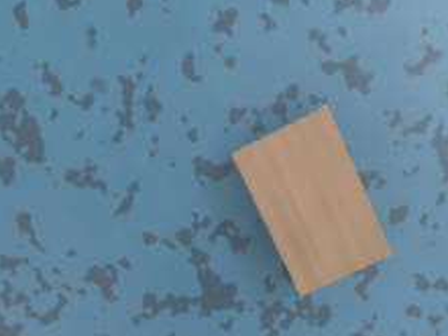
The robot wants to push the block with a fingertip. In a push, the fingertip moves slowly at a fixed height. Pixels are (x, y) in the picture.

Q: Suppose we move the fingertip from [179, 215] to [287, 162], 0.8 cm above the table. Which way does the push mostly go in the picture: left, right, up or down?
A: right

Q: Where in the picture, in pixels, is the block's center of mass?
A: [310, 201]

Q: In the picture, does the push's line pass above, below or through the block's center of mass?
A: Above it

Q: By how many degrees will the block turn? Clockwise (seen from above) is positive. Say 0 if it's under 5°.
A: 34
